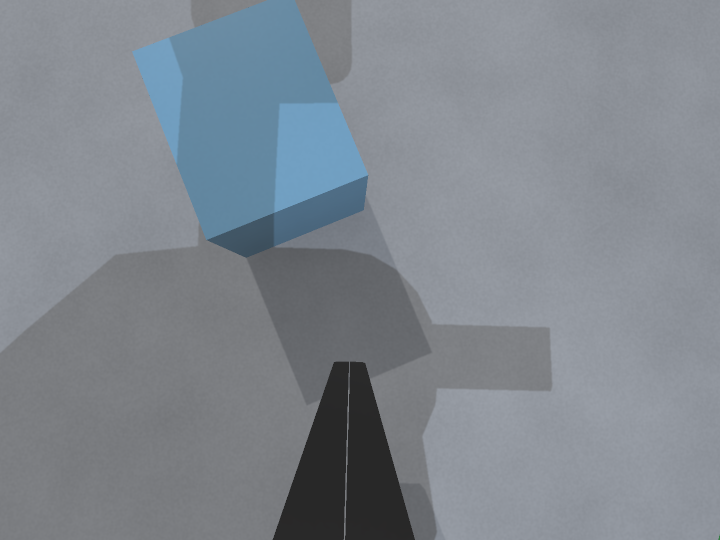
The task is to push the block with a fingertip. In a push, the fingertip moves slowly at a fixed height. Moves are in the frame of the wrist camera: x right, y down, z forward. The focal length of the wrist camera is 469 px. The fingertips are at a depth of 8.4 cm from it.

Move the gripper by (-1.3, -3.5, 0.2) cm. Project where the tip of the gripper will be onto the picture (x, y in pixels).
(277, 177)

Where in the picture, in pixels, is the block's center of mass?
(265, 143)

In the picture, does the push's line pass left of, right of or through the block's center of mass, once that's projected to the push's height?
Through it

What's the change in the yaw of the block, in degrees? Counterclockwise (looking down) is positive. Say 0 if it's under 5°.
0

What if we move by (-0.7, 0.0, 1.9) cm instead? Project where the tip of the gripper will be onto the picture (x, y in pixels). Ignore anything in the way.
(320, 351)

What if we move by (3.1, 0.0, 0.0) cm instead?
(523, 370)

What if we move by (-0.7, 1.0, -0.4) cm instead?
(305, 435)

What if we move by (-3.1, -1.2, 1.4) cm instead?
(201, 298)

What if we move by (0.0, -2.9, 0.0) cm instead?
(349, 208)
